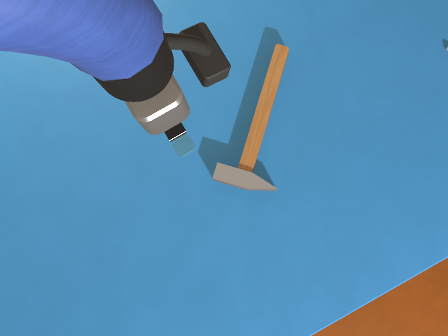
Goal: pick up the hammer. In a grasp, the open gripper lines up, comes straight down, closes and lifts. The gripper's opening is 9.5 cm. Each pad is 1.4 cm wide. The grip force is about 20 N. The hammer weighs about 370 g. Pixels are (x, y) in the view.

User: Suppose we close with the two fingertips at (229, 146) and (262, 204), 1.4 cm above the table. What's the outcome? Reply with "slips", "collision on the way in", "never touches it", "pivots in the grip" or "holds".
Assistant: holds
